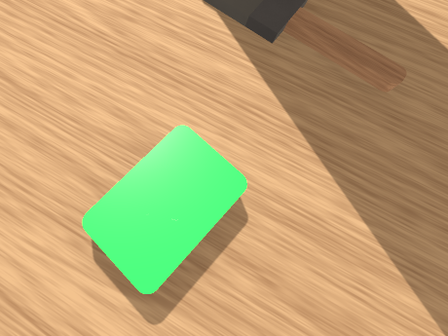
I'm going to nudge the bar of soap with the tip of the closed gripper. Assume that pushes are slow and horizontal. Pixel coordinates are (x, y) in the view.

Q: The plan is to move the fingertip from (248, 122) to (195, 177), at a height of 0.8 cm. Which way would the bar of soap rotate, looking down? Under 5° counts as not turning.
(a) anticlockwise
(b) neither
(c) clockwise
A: b
